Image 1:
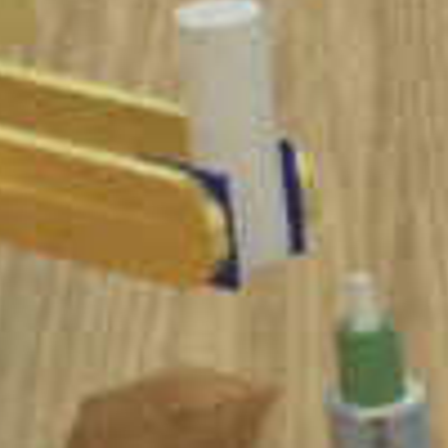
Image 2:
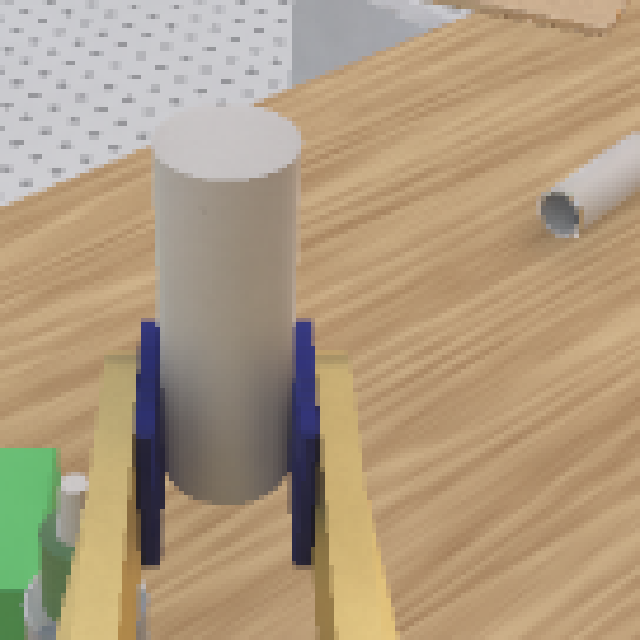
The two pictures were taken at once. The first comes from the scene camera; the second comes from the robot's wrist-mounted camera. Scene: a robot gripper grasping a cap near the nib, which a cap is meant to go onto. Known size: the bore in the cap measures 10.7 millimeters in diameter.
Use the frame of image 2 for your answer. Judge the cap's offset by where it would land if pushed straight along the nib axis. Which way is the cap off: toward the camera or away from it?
Toward the camera, 7.8 mm.
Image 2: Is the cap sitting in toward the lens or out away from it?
in
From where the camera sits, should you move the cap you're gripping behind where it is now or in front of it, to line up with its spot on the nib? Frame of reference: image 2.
Behind
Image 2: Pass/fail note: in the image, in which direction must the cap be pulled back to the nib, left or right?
Left
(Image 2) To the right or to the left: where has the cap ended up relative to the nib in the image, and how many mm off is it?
To the right, 16.4 mm
